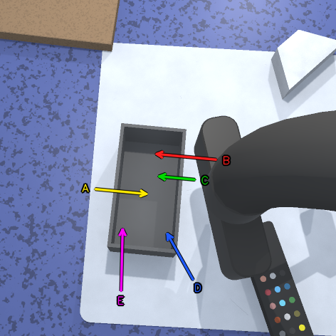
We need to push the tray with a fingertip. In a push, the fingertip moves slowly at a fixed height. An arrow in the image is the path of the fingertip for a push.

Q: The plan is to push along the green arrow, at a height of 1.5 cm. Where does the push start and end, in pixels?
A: From [194, 179] to [159, 176]

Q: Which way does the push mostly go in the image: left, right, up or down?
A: left

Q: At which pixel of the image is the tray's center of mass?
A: [147, 192]

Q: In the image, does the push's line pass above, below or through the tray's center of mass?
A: Above it

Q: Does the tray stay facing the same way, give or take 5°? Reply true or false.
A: false
